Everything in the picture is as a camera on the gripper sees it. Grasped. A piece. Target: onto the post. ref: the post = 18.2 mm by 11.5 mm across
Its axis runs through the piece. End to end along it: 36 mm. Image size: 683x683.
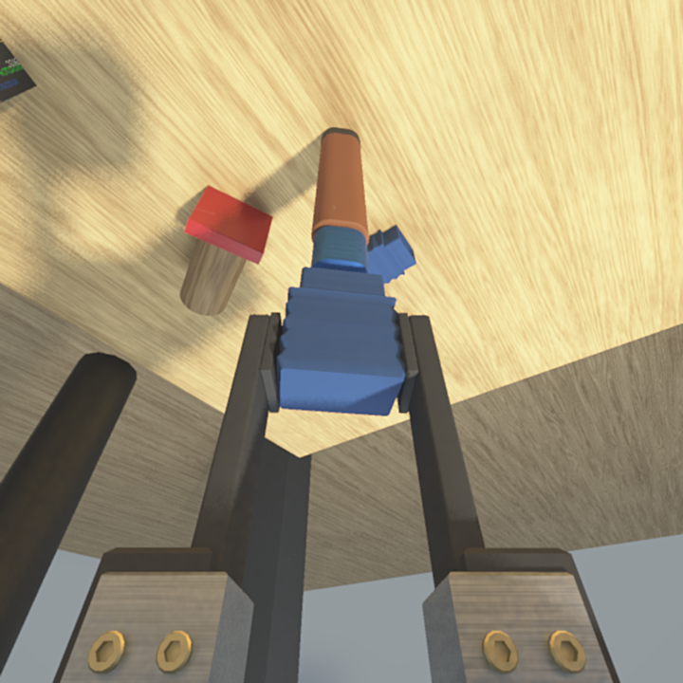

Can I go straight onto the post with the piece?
Yes. It's lined up and straight, so guide it straight on.
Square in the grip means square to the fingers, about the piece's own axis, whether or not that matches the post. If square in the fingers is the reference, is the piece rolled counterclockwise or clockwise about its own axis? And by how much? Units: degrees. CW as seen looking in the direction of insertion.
7° clockwise
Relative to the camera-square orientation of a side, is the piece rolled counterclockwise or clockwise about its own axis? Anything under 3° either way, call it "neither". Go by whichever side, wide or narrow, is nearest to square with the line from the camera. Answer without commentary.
clockwise
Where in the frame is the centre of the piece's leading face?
(339, 292)
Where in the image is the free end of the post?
(339, 280)
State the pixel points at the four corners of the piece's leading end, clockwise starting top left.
(301, 265), (383, 274), (372, 316), (298, 309)
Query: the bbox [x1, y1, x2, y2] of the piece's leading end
[298, 265, 383, 316]
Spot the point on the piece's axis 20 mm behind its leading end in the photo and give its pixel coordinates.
(339, 342)
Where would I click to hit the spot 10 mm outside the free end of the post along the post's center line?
(339, 301)
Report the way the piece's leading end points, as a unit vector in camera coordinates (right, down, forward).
[0.00, -0.72, 0.69]
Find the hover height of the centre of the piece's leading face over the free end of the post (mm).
6.0
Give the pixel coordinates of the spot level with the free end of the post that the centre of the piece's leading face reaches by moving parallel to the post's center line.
(339, 280)
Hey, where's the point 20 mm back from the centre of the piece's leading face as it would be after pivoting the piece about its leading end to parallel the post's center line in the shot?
(339, 342)
